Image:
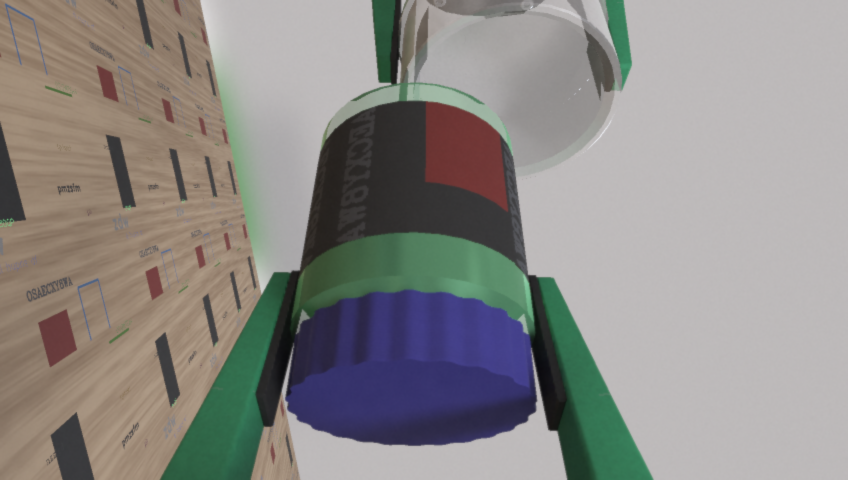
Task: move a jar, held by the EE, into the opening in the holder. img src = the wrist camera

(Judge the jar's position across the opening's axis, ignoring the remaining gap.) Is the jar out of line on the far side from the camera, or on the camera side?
On the far side from the camera, 3 mm.

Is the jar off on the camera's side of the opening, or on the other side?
the other side

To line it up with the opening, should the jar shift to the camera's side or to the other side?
the camera's side

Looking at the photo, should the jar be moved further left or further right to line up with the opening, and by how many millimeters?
Further right, 24 mm

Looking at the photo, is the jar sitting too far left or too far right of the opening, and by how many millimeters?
Too far left, 24 mm
